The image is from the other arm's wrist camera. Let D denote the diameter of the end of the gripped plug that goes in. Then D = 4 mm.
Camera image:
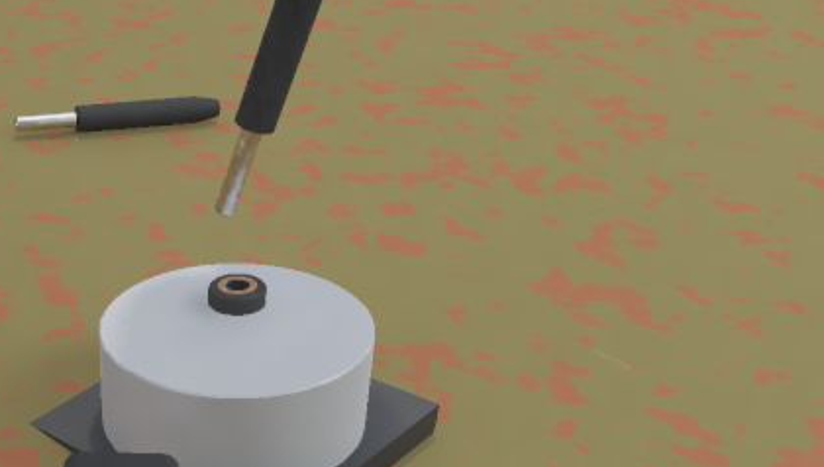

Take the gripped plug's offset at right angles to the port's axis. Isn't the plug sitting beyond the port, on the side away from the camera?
Yes

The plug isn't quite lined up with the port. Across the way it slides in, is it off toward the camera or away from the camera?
away

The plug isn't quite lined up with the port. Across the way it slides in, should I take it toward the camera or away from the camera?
toward

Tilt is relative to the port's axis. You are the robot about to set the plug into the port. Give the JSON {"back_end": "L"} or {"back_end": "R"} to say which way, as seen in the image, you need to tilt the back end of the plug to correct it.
{"back_end": "L"}

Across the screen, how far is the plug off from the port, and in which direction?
3.0 mm to the left

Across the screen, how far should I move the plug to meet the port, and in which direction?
3.0 mm to the right

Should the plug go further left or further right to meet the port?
right
